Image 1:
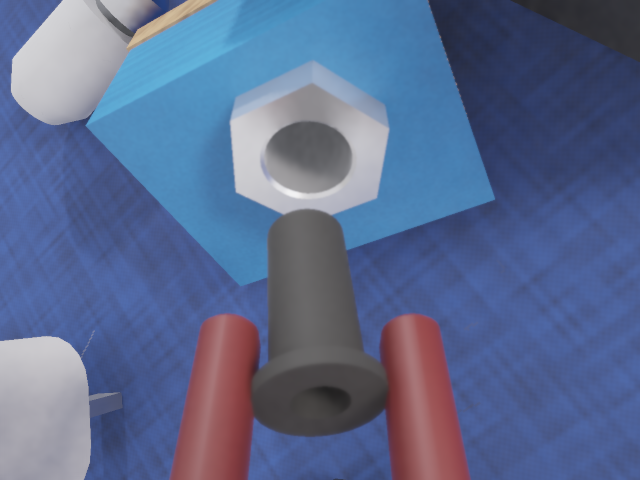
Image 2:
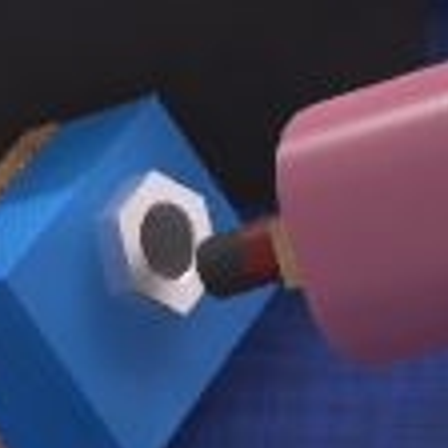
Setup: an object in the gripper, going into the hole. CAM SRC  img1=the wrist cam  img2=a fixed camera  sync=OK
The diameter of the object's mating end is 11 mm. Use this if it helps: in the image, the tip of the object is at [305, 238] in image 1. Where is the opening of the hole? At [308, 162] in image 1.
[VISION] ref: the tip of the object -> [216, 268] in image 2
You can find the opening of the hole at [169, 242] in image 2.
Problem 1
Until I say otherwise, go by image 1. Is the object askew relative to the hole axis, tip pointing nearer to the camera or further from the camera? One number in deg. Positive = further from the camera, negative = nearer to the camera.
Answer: 3
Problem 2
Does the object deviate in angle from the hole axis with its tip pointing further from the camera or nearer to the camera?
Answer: Further
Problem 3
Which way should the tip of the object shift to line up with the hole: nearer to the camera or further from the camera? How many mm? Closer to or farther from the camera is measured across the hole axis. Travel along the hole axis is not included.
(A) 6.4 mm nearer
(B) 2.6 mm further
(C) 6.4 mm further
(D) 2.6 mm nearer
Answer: A
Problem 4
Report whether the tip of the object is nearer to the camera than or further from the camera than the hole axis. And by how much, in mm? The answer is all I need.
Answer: Further, 6.4 mm
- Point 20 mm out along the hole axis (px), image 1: [305, 261]
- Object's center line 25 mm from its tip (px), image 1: [319, 394]
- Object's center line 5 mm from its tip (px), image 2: [238, 260]
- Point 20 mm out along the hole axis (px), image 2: [250, 219]
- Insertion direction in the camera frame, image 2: [-0.72, 0.32, 0.62]
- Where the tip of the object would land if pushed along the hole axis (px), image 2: [177, 278]
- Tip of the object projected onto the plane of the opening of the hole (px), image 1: [306, 195]
